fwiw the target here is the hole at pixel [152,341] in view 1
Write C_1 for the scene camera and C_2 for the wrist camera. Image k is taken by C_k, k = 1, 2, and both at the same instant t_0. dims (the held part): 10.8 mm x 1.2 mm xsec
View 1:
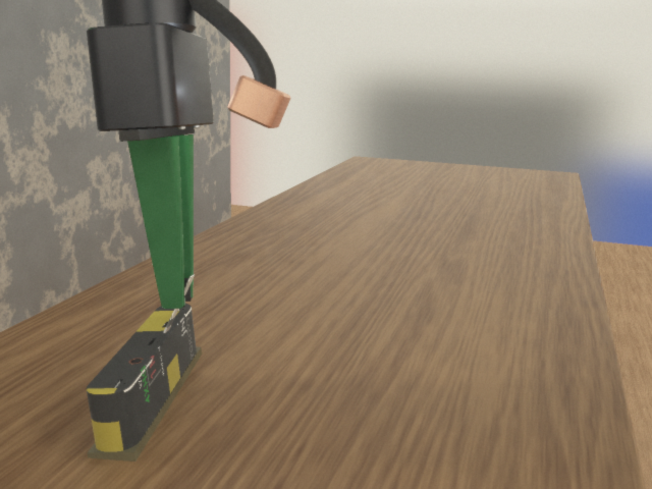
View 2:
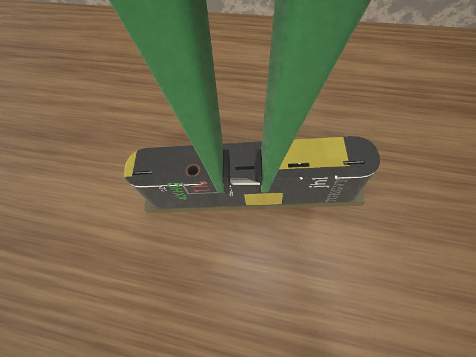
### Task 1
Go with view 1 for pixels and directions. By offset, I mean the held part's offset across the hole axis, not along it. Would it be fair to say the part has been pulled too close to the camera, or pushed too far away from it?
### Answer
pulled

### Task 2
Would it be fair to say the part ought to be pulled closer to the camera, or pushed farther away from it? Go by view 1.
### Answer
pushed

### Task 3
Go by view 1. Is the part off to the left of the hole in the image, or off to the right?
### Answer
It's off to the right.

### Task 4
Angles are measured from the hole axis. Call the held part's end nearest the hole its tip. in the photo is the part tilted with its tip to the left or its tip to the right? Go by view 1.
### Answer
left
